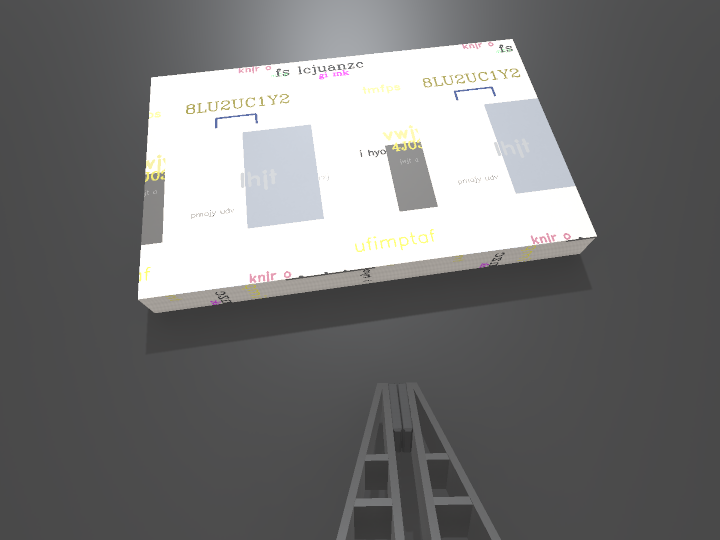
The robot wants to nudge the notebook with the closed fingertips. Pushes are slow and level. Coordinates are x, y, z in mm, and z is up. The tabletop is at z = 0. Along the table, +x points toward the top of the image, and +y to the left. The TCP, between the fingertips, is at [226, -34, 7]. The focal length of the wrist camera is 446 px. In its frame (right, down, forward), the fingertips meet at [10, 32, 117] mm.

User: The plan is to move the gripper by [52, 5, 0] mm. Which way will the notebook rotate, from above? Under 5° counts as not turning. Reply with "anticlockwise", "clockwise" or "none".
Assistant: none
